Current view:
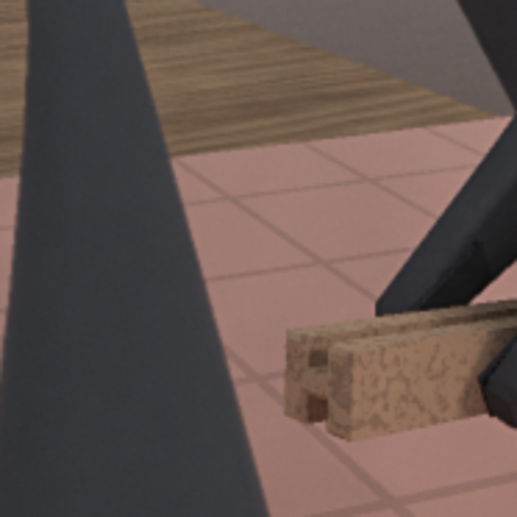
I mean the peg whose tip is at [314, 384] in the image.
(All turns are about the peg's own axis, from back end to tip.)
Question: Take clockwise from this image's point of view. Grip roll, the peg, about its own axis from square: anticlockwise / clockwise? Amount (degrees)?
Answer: 15° anticlockwise

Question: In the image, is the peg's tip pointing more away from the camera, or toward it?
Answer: Toward

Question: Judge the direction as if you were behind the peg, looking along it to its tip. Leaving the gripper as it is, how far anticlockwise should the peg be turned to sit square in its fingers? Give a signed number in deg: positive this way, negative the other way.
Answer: 15

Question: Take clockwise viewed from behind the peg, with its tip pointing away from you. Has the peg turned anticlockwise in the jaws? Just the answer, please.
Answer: No

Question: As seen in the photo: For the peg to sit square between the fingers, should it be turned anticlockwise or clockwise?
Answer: Clockwise
